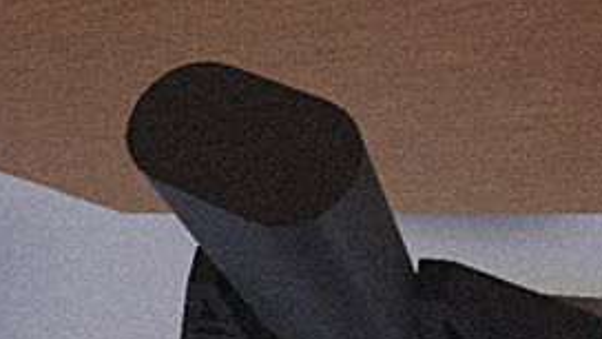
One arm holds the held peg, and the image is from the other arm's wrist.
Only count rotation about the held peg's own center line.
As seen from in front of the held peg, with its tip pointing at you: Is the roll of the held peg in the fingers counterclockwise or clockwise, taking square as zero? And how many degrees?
19.3 degrees clockwise
